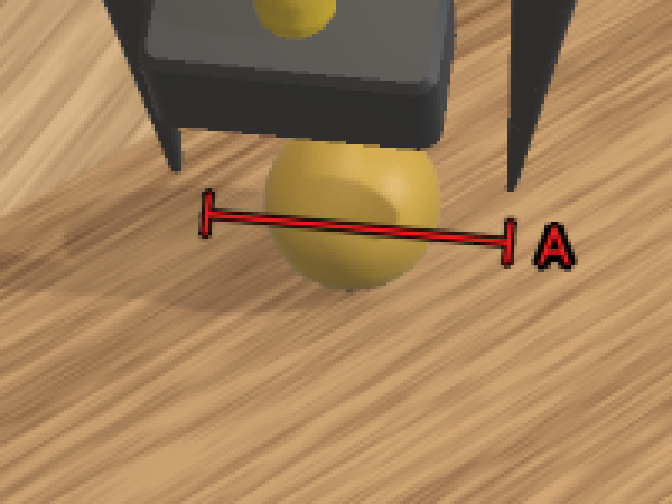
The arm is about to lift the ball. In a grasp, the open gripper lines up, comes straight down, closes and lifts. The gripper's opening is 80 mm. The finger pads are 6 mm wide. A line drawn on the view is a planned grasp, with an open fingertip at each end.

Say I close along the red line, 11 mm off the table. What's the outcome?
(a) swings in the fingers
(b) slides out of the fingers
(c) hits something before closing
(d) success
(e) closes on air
d
